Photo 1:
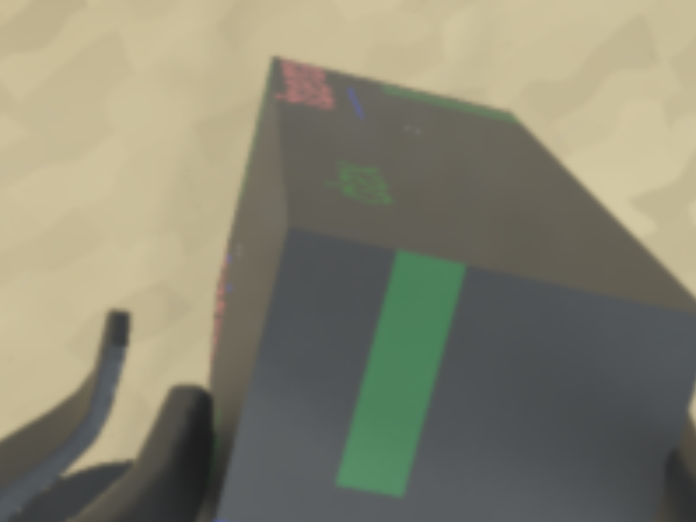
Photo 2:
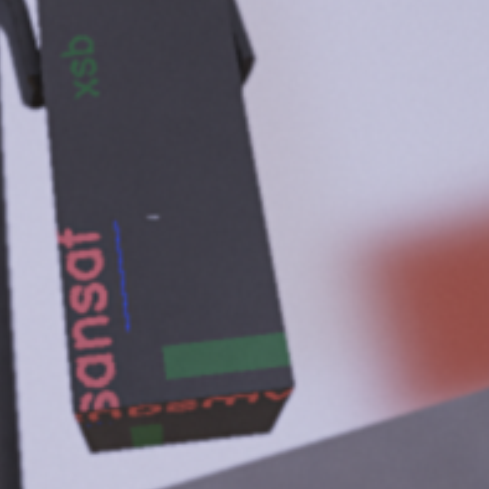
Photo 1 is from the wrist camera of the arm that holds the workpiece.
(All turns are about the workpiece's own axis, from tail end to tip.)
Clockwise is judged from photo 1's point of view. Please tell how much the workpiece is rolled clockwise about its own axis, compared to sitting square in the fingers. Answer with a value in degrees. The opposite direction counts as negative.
14.7

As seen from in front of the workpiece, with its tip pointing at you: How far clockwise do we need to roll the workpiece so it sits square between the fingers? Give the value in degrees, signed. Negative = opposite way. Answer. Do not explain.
14.7

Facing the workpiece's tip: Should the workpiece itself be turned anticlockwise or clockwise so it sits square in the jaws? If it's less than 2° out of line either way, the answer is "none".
clockwise

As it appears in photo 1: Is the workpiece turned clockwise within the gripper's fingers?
yes
